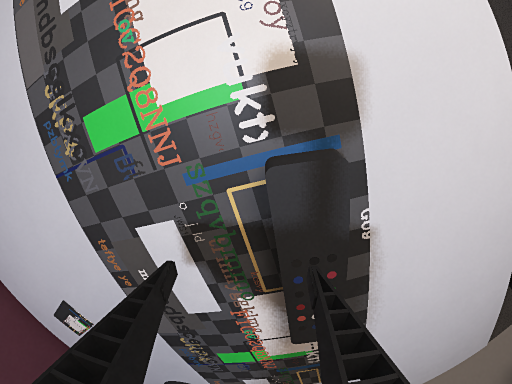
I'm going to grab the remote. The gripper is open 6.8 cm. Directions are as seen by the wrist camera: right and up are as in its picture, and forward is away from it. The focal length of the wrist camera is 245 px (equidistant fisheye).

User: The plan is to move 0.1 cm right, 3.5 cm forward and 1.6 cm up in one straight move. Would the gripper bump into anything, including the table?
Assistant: Yes

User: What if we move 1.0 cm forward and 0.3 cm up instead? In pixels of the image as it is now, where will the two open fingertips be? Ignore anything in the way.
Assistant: [181, 258] and [303, 262]

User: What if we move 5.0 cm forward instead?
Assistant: [197, 247] and [293, 250]

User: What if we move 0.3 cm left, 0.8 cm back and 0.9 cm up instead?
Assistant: [164, 255] and [305, 261]

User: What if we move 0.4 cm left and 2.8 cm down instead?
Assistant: [173, 313] and [296, 320]
